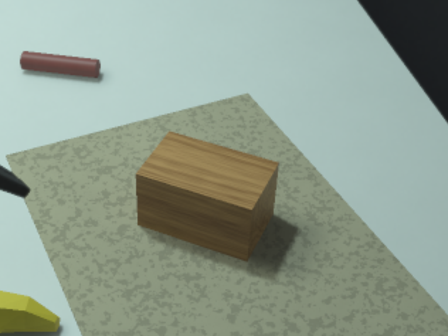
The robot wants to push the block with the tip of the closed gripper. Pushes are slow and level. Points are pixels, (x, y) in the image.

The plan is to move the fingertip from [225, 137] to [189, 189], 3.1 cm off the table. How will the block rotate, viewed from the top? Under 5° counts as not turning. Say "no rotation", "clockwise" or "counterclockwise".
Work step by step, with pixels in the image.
In the image, it goes mostly down.
The center of mass is at [207, 194]. Projected to the push's height, it's at [207, 186].
The push's line passes left of the center of mass.
Pushing down, left of the center of mass, turns it counterclockwise.
Answer: counterclockwise
